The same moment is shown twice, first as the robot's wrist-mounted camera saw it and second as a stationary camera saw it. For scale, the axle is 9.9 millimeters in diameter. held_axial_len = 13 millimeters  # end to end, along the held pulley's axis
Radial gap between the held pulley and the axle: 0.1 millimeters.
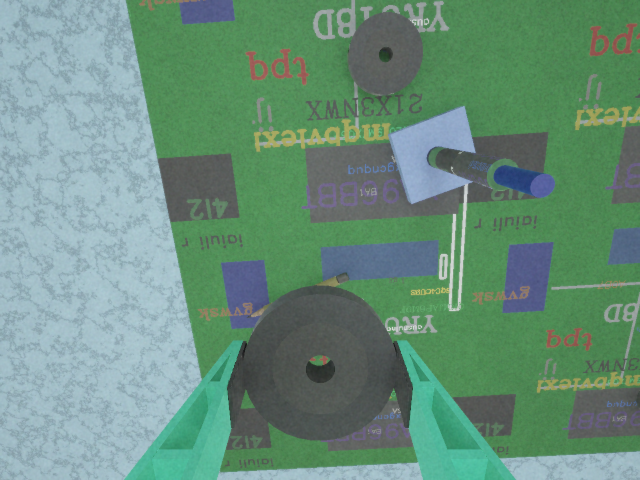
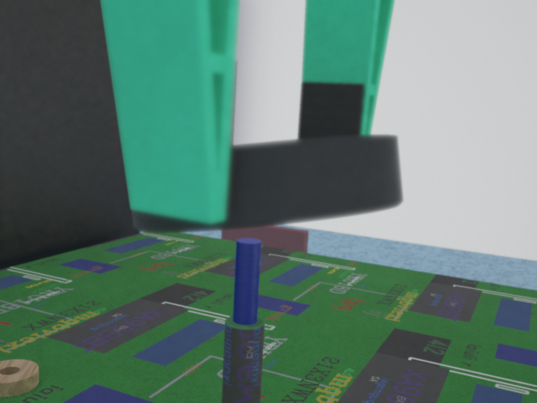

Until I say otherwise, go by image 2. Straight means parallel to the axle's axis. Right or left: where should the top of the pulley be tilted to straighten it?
right
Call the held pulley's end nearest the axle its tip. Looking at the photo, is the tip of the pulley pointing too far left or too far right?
It's pointing too far right.
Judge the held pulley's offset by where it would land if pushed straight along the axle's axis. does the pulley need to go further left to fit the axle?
yes
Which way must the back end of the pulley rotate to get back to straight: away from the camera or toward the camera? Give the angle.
Toward the camera, 7°
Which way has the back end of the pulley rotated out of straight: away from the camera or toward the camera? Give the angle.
Away from the camera, 7°
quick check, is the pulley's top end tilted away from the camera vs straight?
yes
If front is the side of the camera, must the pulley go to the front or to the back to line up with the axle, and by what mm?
To the back, 108.4 mm.
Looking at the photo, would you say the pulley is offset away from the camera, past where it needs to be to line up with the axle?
No
